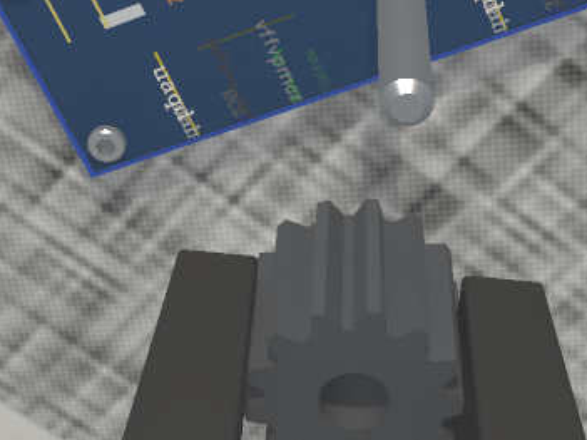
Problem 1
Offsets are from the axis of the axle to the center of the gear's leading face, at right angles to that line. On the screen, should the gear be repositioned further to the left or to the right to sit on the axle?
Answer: It should be repositioned further to the right.

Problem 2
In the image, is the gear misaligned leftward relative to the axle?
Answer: Yes

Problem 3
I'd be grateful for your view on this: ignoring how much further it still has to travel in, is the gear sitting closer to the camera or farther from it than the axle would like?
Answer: farther

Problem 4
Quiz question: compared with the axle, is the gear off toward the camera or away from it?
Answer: Away from it
